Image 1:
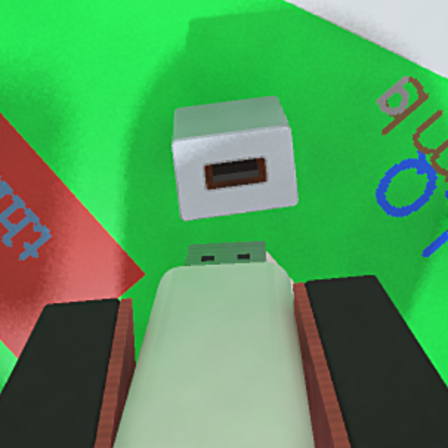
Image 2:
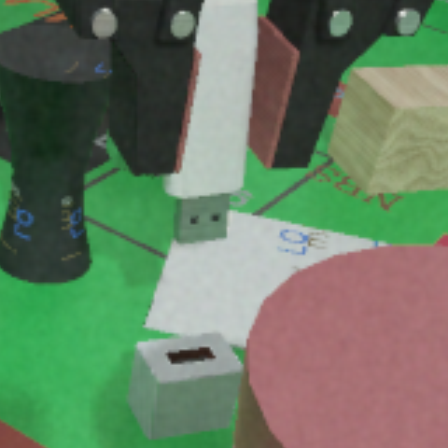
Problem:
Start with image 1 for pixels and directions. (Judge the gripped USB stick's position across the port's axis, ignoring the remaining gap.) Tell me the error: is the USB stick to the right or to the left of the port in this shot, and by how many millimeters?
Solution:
To the left, 3.3 millimeters
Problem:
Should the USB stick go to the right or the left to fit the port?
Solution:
It should go to the right.
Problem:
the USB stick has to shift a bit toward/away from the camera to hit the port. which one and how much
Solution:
away, 2.1 mm
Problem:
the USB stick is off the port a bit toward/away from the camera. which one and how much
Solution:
toward, 2.1 mm
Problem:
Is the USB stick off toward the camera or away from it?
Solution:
toward
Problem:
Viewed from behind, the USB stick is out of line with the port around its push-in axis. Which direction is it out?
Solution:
Clockwise
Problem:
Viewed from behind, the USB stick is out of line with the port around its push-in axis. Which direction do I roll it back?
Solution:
Counterclockwise
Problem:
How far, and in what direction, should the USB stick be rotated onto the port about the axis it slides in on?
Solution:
3.3 degrees counterclockwise
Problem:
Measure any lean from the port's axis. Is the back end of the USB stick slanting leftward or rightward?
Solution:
It slants leftward.
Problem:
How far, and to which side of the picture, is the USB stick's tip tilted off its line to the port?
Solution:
3.7° to the right
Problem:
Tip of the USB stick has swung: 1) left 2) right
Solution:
2
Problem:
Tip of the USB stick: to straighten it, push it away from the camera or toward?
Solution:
Toward
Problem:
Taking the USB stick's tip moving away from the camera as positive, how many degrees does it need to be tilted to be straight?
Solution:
-7.8°
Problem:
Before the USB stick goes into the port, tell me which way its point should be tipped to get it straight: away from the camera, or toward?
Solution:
Toward
